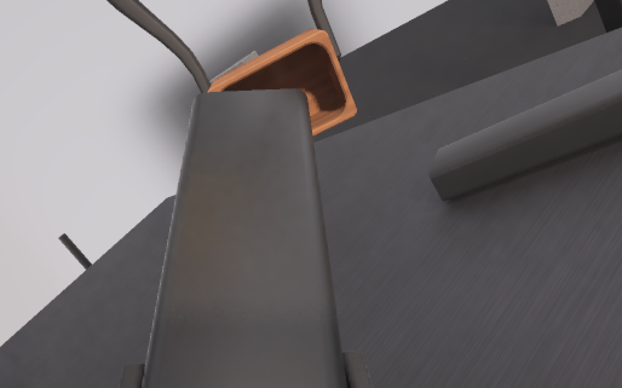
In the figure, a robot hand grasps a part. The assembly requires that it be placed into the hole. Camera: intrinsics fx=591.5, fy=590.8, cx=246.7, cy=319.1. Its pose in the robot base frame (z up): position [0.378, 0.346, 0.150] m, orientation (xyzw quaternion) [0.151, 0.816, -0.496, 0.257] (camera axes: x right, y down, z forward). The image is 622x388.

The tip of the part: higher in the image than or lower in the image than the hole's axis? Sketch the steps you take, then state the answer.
Tip at [251, 124], hole at [282, 103]
Gap along the axis ≈ 7.0 mm
Pushed straight in, it lands at [251, 120]
Its miss has a component of 17.6 px toward the bottom of the picture
Scale that way ≈ 3.29 px/mm
Offset = 17.6 / 3.29 = 5.3 mm
Answer: lower
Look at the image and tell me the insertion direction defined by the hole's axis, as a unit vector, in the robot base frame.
[0.01, -1.00, 0.00]
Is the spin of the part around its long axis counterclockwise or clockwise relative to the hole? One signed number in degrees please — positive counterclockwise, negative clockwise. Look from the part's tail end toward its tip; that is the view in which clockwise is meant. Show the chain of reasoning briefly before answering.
Across its tip, its midline runs from [194, 126] to [307, 122]
Matched to the hole, that would run from [201, 146] to [303, 100]
So it's rolled about 23° clockwise
Answer: -23
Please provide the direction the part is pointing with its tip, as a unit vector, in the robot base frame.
[-0.17, -0.96, 0.24]
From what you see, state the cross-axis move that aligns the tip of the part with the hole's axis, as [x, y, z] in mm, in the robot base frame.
[-11.2, -0.1, -1.2]
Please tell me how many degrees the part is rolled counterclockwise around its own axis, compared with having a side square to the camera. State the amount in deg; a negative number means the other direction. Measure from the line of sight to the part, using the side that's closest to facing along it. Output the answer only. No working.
+4
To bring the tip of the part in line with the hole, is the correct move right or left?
right
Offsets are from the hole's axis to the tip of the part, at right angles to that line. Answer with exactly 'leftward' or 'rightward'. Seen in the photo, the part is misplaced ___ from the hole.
leftward
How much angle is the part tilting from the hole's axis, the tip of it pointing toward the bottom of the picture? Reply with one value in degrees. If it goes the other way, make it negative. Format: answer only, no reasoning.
-17
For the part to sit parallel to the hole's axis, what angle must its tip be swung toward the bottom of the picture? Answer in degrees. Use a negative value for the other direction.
+17
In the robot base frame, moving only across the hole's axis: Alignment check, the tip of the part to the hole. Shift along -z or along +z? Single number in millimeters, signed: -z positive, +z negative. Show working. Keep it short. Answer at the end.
Move right ≈ 9.9 mm, along [-0.82, 0.00, -0.57]
Move toward the bottom of the picture ≈ -5.4 mm, along [0.57, 0.01, -0.82]
z: 9.9 × -0.57 + -5.4 × -0.82 = -1.2 mm
Answer: +1.2
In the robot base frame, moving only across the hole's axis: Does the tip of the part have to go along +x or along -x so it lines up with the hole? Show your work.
Move right ≈ 9.9 mm, along [-0.82, 0.00, -0.57]
Move toward the bottom of the picture ≈ -5.4 mm, along [0.57, 0.01, -0.82]
x: 9.9 × -0.82 + -5.4 × 0.57 = -11.2 mm
Answer: -x
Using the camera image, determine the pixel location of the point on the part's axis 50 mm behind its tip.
[249, 217]
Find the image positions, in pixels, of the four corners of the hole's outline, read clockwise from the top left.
[212, 94], [322, 37], [351, 111], [245, 163]
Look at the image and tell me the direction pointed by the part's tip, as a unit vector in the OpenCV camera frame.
[0.01, -0.70, 0.71]
